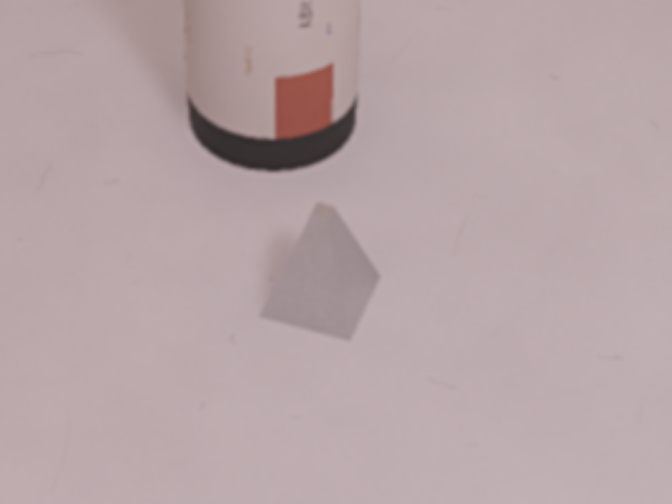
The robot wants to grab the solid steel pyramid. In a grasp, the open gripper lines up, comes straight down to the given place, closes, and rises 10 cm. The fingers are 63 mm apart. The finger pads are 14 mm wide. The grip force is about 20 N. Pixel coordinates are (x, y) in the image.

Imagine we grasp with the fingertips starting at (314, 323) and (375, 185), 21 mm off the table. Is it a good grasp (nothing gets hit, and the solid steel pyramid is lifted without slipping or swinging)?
Yes.
